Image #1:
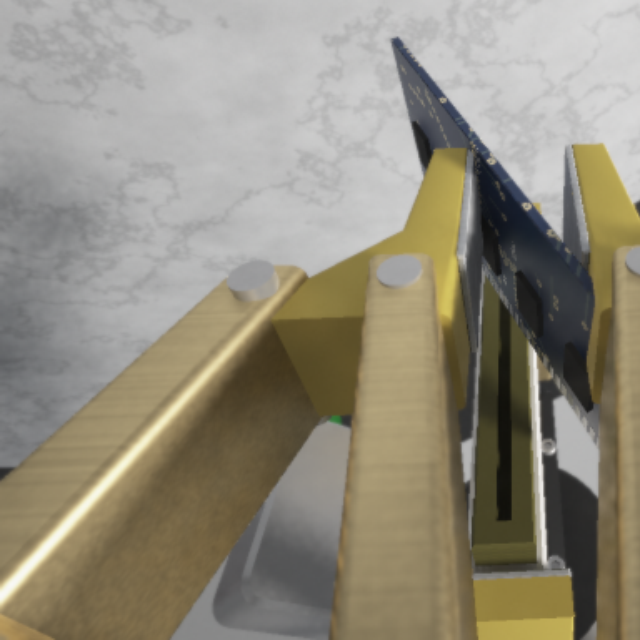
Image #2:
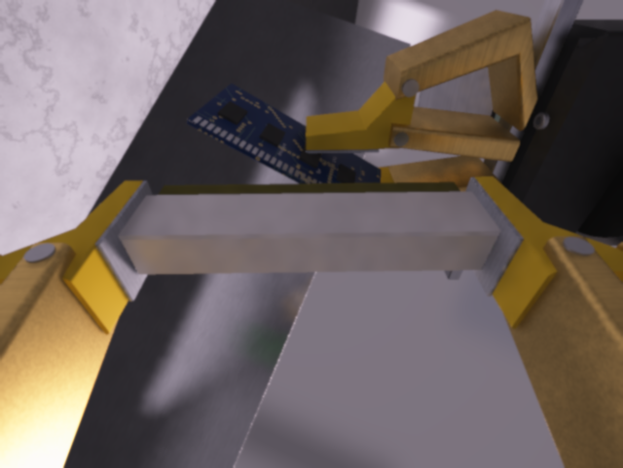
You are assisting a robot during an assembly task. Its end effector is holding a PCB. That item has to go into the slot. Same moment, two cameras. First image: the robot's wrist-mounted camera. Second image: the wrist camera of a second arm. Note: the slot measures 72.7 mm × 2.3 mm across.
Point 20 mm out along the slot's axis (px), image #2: (309, 163)
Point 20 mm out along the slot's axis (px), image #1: (498, 251)
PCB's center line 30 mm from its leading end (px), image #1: (487, 177)
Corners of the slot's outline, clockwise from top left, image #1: (500, 216), (509, 216), (511, 514), (496, 515)

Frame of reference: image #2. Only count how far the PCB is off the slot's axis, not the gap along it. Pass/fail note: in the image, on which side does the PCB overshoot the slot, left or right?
Left

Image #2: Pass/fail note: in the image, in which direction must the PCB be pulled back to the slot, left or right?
Right
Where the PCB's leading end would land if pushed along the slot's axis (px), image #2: (300, 195)

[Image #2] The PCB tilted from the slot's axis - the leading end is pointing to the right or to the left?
Left
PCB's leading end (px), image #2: (300, 182)
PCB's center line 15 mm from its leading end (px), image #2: (308, 158)
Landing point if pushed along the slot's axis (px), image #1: (502, 316)
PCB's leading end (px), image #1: (500, 291)

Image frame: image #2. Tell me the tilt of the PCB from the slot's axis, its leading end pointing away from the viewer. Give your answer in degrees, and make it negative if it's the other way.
1

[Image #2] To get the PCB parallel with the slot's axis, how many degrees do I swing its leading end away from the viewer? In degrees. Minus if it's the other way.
-1
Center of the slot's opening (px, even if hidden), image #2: (309, 196)

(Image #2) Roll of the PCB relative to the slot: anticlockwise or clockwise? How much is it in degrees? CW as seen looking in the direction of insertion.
Anticlockwise, 28°

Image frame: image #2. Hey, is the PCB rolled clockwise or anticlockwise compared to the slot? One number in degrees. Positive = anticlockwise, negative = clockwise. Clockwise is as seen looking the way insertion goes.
28
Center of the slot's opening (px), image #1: (504, 327)

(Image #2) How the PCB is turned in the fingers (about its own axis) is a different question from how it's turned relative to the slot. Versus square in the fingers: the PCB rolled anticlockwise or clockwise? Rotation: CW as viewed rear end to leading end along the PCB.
Anticlockwise
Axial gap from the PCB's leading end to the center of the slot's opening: 7 mm

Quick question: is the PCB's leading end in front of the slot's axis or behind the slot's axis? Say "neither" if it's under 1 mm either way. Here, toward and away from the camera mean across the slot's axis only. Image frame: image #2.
neither

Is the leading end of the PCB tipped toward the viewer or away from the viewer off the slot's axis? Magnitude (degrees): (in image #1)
Away, 10°

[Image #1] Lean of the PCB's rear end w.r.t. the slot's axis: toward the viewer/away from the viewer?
Toward
